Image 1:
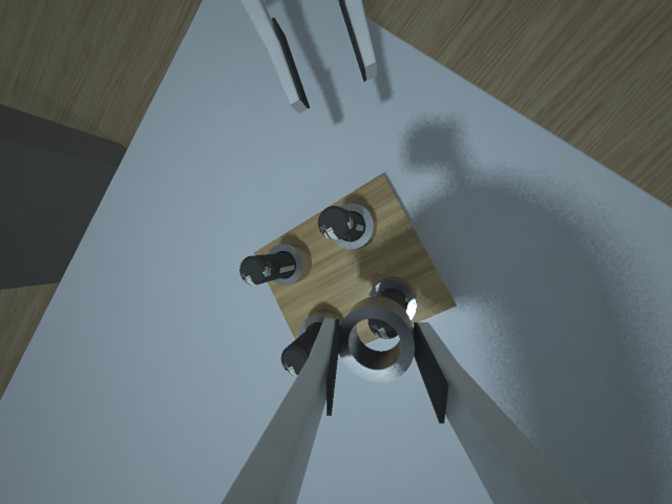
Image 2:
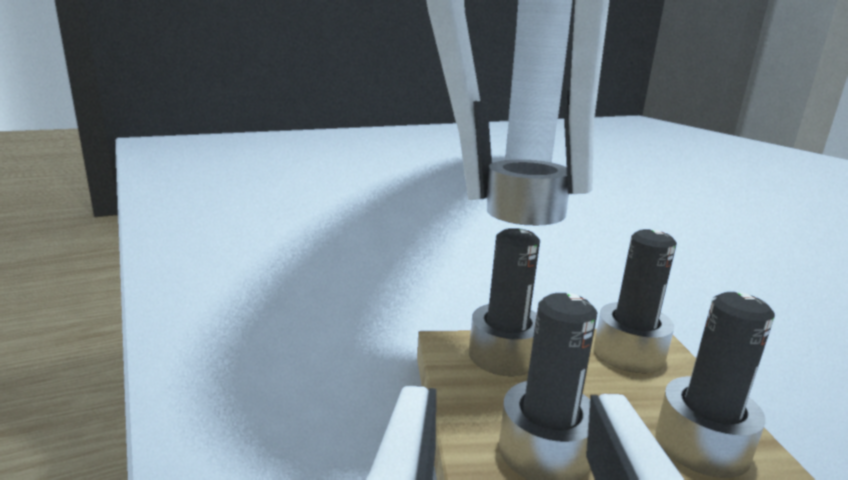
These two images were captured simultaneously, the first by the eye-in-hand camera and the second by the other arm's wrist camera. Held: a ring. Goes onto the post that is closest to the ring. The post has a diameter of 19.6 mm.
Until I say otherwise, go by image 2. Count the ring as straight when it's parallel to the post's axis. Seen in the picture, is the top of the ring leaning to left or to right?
left
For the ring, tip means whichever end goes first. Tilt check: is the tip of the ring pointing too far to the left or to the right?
right
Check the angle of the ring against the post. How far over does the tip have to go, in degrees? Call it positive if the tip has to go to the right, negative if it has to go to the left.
-2°
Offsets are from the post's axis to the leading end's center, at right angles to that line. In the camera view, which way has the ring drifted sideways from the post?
To the right
